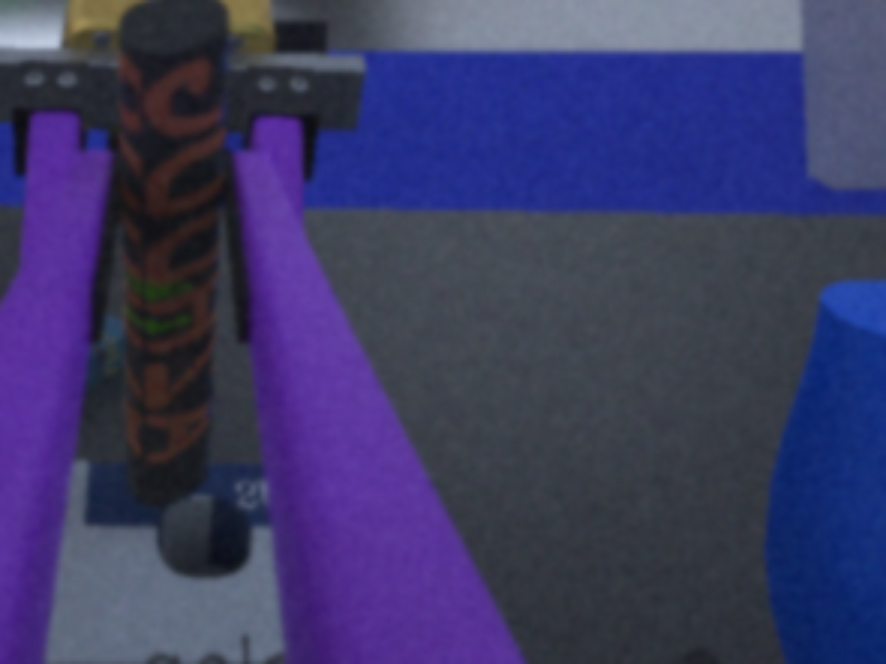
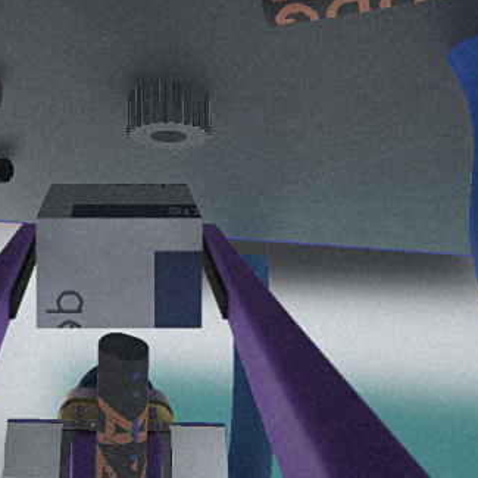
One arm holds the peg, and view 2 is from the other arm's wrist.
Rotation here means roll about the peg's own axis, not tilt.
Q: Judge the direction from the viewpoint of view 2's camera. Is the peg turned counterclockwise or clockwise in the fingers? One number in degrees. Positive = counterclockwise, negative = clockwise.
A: -26
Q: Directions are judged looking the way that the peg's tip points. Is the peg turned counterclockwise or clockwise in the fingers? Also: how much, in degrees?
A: Counterclockwise, 26°
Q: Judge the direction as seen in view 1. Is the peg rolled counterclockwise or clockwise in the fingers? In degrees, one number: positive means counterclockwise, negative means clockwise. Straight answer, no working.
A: 26
